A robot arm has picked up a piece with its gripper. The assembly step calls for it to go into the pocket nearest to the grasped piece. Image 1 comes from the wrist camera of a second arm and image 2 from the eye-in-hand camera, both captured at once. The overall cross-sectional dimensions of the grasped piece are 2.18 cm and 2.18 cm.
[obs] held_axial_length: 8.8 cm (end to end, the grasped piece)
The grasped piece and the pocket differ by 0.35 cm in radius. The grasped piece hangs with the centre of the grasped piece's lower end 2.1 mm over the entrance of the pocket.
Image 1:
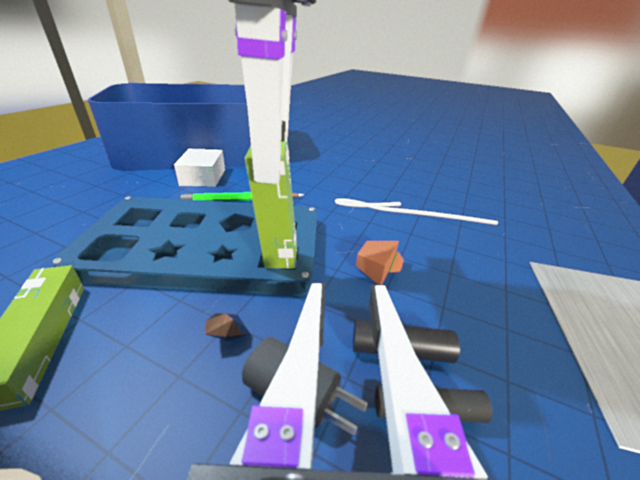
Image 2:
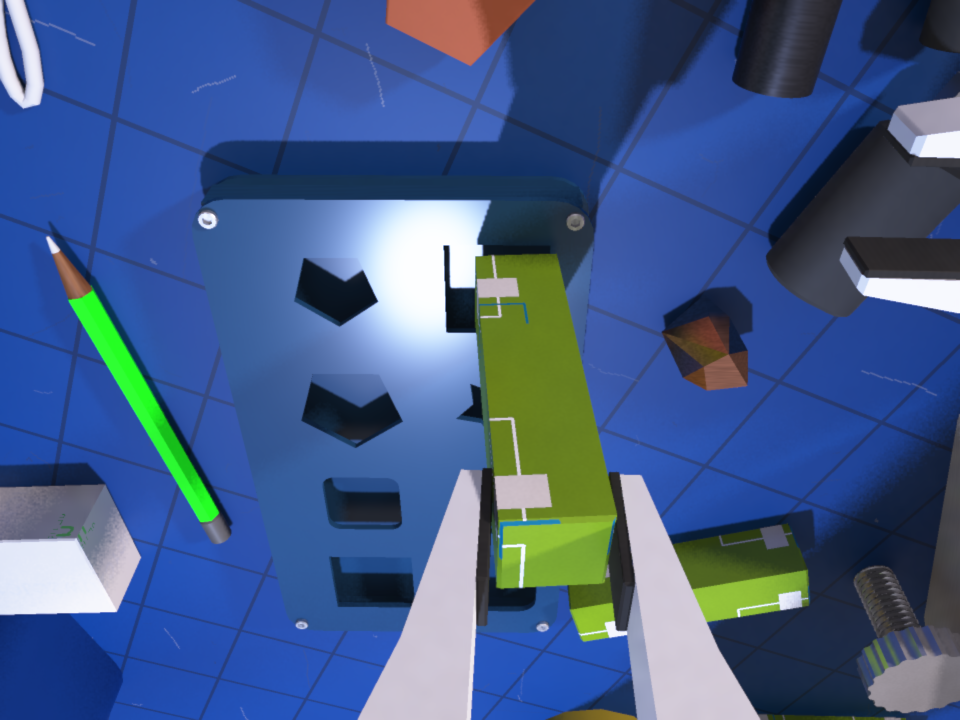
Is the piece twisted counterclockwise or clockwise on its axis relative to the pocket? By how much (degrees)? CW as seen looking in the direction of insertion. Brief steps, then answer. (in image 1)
Across its tip, its midline runs from (268, 258) to (294, 258)
Matched to the pocket, that would run from (268, 258) to (294, 258)
So it's rolled about 0°
Answer: 0°
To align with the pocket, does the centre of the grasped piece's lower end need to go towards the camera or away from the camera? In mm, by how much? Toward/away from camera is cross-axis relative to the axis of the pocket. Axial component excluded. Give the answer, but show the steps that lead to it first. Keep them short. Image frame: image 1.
Image 1: tip at (281, 258), pocket at (278, 256)
Image 2: tip at (514, 286), pocket at (496, 290)
Let g be the gap along the axis, d the offset away from image 1's camera, and s the offset to the right in image 1
s ≈ 2.0 mm
In image 1 it looks -1.7 mm out along the axis: 0.78 g + 0.62 d = -1.7
In image 2 it looks 5.1 mm across the axis (right is positive): -0.99 d - 0.13 s = 5.1
Solving: g = 2.1 mm, d = -5.4 mm
Answer: 5.4 mm away
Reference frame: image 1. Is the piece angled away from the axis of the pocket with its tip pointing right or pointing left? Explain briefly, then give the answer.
Tip at (281, 258)
50 mm back along its center line: (274, 203)
If it were straight, that would be at (280, 200)
The difference has a component of 6.0 px left
At about 1.51 px/mm, that's 6.0 / 1.51 = 4.0 mm
Its tail end leans asin(4.0 / 50) = 5° that way, so its tip points right
Answer: Right
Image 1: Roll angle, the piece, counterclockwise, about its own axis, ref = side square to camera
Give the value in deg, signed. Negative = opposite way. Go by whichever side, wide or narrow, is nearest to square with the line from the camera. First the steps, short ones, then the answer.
Across its tip, its midline runs from (268, 258) to (294, 258)
Square to the camera, that would run from (268, 260) to (294, 257)
So it's rolled about 12° clockwise
Answer: -12
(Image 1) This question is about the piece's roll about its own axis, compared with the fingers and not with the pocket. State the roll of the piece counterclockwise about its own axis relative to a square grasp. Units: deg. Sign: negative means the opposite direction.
0
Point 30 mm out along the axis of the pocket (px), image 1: (277, 224)
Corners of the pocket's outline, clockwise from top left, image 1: (263, 244), (298, 246), (295, 269), (256, 267)
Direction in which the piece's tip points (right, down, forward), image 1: [0.02, 0.78, 0.63]
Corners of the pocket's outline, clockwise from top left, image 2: (443, 244), (550, 245), (545, 333), (445, 332)
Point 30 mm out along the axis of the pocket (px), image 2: (496, 355)
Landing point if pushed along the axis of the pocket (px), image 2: (514, 282)
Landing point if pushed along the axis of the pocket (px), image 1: (281, 260)
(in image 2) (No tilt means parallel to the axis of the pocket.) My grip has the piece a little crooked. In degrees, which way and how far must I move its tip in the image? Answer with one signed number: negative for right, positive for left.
-4°
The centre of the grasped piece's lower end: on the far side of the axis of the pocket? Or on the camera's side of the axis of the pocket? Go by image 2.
Camera's side
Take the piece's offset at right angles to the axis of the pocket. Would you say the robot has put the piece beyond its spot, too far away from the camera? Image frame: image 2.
No
